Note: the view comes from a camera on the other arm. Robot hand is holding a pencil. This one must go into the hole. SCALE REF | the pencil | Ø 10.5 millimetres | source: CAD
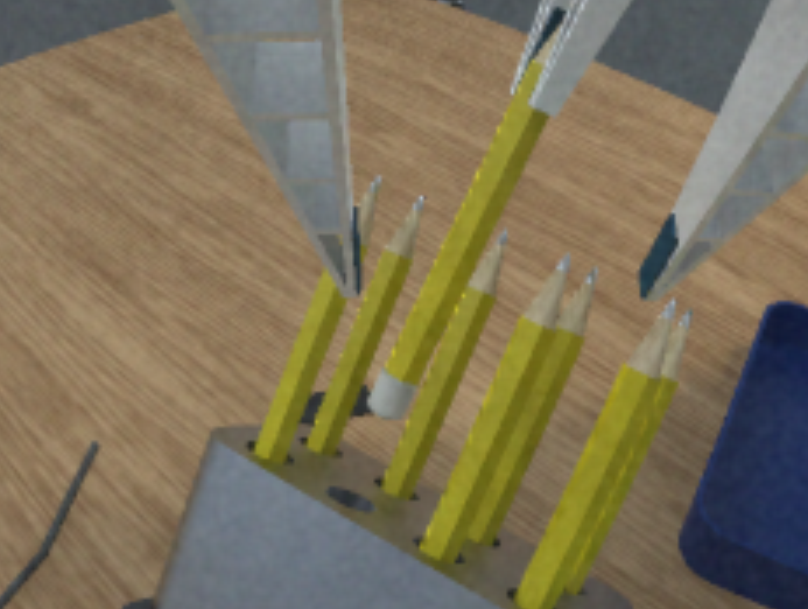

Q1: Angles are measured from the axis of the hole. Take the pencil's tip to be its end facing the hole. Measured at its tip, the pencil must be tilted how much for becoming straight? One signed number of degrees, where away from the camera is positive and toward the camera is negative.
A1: -12°
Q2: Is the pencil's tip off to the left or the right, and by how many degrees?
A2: The left, 3°
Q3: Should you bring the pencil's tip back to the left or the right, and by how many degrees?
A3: The right, 3°
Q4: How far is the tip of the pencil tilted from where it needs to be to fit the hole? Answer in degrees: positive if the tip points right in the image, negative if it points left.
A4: -3°
